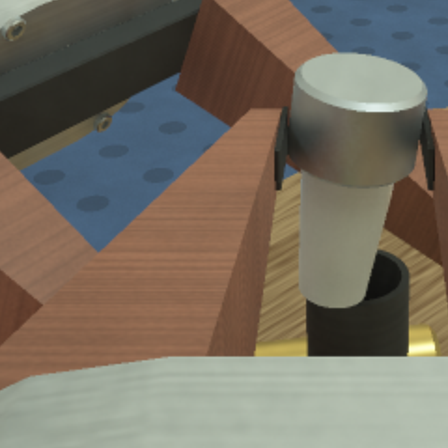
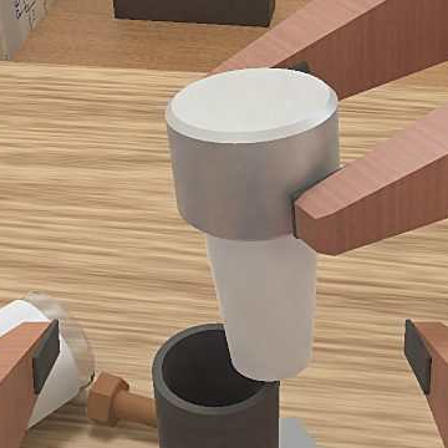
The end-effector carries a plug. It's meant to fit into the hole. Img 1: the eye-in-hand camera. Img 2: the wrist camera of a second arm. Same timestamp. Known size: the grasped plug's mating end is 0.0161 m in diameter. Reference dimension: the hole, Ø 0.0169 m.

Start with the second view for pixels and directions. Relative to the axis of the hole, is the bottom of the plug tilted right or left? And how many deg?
4° right
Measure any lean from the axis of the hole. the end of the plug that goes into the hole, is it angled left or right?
right
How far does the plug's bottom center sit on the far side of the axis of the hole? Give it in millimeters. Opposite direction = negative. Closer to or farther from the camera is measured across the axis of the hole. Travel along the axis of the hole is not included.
0.2
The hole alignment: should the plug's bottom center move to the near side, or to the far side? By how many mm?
0.2 mm to the near side
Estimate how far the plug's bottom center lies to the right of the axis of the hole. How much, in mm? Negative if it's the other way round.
8.6
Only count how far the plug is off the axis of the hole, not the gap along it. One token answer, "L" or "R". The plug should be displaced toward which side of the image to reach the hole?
L
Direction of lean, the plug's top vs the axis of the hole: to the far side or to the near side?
Far side
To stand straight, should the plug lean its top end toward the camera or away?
toward
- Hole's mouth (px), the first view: (357, 274)
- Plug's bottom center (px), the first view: (332, 287)
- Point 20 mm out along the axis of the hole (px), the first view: (357, 182)
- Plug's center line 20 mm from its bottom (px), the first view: (345, 192)
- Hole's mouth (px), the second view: (215, 366)
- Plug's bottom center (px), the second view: (271, 355)
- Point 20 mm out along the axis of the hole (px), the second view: (211, 266)
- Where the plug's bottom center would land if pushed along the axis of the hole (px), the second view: (271, 365)
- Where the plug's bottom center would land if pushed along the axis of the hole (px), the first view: (332, 297)
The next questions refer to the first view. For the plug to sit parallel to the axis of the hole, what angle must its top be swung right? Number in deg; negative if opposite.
-8
